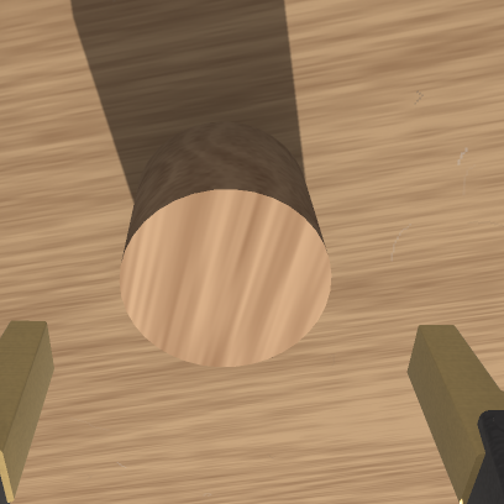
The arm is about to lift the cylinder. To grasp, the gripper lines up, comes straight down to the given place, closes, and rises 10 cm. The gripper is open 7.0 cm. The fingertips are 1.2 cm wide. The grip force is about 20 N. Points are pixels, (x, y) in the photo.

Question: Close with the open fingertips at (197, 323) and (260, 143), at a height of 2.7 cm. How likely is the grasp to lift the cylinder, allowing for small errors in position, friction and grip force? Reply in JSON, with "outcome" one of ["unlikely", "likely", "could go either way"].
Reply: {"outcome": "likely"}
